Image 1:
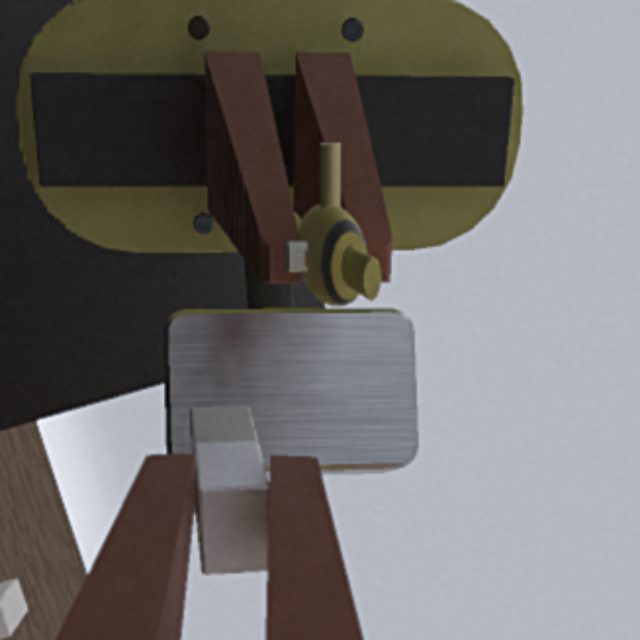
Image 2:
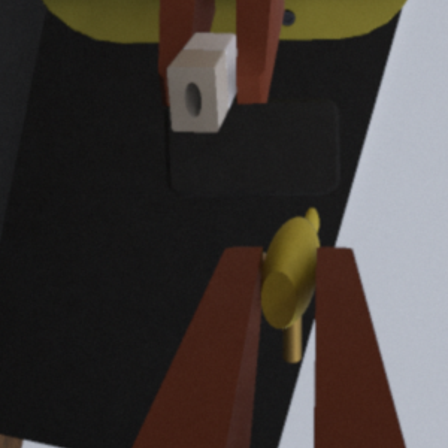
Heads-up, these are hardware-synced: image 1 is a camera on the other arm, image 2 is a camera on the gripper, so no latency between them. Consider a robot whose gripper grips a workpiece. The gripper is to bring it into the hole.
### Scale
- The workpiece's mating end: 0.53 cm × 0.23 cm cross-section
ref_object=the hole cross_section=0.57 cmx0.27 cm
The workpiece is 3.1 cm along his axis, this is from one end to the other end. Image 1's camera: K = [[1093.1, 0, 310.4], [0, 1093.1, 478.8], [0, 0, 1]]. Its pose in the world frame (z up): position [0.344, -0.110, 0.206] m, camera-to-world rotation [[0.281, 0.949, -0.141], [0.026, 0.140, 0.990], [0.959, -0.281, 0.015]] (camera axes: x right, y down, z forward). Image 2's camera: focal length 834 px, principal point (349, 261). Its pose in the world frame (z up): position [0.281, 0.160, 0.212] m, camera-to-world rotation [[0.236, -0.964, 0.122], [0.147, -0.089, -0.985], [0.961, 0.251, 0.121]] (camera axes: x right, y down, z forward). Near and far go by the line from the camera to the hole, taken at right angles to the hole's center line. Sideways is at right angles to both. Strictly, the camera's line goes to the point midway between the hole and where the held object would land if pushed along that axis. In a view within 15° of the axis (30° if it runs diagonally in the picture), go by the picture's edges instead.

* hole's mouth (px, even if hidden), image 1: (220, 445)
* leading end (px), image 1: (372, 279)
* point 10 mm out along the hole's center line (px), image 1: (215, 416)
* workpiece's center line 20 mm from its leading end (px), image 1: (331, 255)
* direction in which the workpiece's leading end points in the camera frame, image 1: [0.23, 0.33, -0.91]
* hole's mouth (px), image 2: (193, 100)
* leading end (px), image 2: (312, 222)
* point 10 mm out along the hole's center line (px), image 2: (181, 119)
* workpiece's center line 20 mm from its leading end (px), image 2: (292, 268)
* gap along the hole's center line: 0.4 mm
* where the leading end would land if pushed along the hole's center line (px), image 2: (312, 221)
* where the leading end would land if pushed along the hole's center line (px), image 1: (373, 280)
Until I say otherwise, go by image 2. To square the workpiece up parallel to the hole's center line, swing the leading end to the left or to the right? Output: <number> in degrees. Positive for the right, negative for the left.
-6.6
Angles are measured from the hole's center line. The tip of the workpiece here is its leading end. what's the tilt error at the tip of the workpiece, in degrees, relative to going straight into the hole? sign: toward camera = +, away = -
-2.7°
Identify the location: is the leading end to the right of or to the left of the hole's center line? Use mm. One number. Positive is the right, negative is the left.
24.6
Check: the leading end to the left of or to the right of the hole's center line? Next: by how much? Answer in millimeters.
24.6 mm right
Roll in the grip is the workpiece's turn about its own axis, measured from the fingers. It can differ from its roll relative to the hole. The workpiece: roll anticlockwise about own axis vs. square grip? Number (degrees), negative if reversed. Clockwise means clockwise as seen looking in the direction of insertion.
-0.5
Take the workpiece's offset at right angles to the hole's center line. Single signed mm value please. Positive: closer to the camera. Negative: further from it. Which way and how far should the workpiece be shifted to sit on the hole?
13.7
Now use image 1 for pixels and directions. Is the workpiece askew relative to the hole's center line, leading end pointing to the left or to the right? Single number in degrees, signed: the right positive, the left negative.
6.7
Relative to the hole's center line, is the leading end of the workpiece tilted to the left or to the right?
right
